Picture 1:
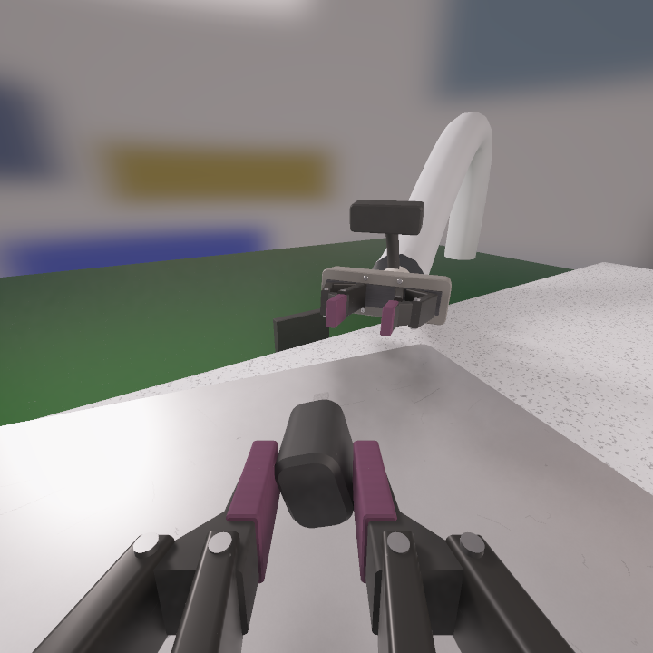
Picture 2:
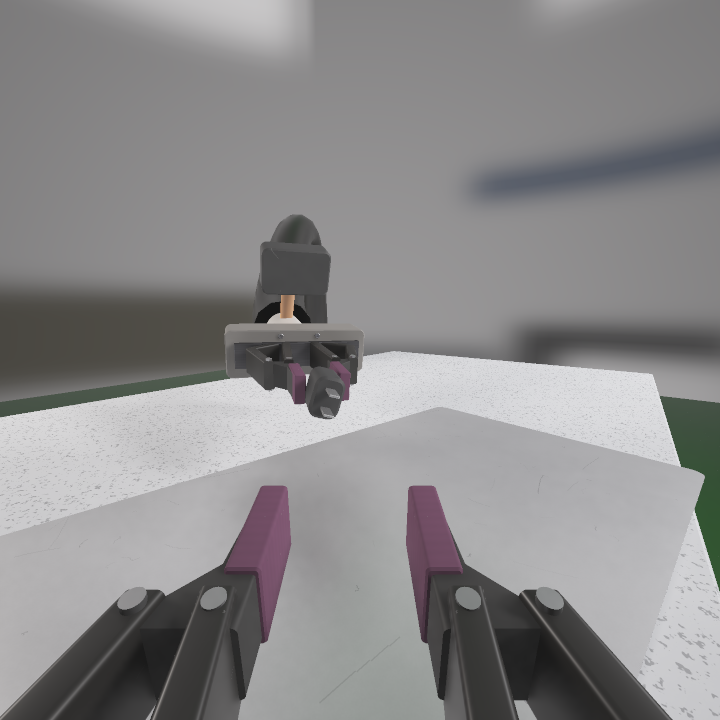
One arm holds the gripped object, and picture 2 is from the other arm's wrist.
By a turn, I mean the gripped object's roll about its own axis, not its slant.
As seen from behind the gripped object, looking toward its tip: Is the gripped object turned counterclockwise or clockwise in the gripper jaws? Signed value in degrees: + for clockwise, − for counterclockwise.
-16
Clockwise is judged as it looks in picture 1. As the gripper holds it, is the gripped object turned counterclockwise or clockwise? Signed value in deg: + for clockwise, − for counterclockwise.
-16
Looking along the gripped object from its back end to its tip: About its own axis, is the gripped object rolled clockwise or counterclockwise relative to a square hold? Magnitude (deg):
16° counterclockwise
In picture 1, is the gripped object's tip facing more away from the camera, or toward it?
Away
